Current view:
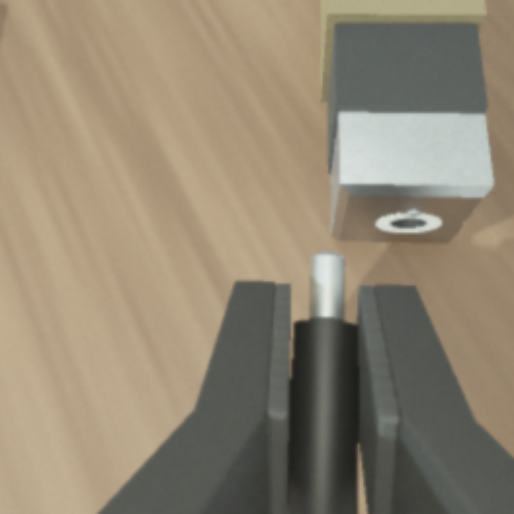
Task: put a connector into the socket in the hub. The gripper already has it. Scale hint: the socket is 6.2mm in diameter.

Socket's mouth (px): [408, 223]
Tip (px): [328, 254]
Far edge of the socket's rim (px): [407, 228]
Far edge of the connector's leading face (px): [329, 257]
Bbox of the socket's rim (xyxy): [389, 217, 427, 228]
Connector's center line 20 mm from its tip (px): [324, 388]
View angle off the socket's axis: 73 degrees
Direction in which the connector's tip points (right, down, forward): [0.08, -0.89, 0.45]
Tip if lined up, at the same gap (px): [410, 260]
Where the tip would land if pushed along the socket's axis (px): [327, 217]
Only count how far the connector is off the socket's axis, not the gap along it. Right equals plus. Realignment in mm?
13.1 mm
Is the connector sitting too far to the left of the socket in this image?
Yes
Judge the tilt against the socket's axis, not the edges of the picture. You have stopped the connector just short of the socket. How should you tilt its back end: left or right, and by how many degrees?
Right, 2°
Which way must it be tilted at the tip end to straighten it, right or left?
left
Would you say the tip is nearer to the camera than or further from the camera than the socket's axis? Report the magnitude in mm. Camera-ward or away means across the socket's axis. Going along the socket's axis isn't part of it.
Nearer, 4.0 mm
